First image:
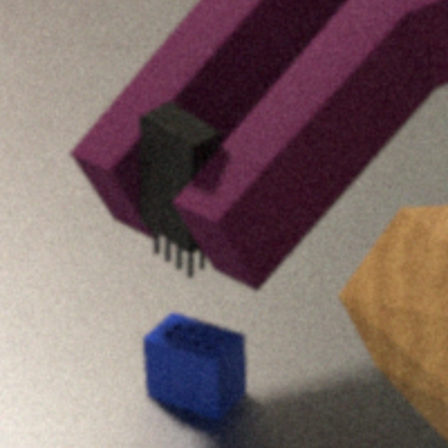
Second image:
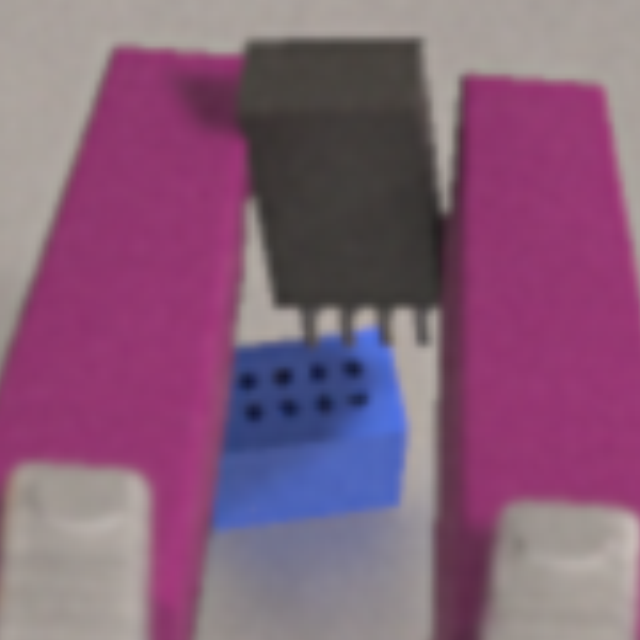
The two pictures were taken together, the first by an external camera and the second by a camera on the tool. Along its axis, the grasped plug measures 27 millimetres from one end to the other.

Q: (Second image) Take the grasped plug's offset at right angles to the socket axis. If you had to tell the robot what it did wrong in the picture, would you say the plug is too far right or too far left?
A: I'd say it's too far right.
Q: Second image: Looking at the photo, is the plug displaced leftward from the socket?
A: No
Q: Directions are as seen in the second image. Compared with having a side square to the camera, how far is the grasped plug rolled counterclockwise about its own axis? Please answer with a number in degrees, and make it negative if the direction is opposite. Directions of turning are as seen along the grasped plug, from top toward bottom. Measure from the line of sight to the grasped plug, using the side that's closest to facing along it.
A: -10.7
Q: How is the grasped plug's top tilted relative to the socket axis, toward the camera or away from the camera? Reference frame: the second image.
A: Away
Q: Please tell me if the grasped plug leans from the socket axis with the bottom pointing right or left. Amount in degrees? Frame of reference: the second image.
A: Right, 8.3°
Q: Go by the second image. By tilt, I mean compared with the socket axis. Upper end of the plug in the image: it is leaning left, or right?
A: left
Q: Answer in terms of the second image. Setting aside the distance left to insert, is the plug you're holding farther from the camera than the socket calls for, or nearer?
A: Nearer
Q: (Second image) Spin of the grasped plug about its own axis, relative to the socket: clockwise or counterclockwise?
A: Clockwise
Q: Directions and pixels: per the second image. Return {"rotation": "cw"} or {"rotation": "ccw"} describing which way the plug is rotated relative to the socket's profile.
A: {"rotation": "cw"}
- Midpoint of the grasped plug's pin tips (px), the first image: [179, 260]
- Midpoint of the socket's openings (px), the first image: [194, 336]
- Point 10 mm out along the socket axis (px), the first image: [191, 283]
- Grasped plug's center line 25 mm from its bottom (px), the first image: [180, 132]
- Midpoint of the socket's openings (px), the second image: [303, 389]
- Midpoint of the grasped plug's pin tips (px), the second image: [369, 326]
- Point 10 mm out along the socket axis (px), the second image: [308, 316]
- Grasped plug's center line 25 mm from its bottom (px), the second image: [332, 89]
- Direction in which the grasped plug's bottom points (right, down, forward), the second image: [0.08, 0.64, 0.76]
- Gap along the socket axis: 11.8 mm
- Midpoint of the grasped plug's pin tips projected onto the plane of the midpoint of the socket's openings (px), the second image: [361, 413]
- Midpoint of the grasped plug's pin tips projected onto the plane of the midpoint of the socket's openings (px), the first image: [182, 322]
